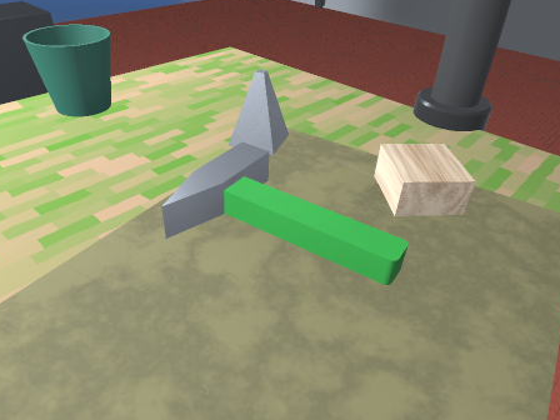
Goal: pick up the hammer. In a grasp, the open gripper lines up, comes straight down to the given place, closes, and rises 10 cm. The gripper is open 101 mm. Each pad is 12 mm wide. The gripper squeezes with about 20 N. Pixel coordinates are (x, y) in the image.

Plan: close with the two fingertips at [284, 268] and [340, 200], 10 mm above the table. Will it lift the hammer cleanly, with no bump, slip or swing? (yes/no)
no
